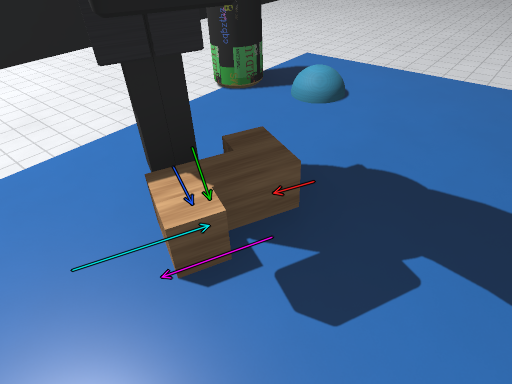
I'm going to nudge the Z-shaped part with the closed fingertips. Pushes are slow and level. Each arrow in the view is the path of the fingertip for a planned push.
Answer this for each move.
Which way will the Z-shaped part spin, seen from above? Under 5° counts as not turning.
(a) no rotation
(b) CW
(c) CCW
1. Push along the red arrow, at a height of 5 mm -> a
